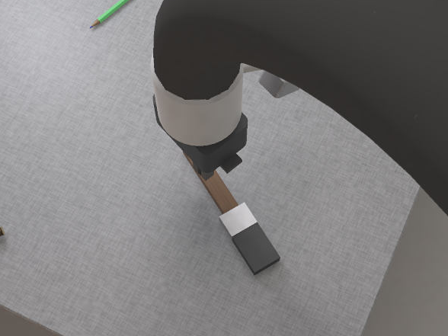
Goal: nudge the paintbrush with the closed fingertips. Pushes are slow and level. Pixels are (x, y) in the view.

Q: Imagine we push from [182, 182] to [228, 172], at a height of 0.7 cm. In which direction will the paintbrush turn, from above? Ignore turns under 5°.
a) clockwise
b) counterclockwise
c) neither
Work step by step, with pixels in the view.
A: In the view, it goes mostly right.
The center of mass is at [230, 209].
The push's line passes above the center of mass.
Pushing right, above the center of mass, turns it clockwise.
Answer: a
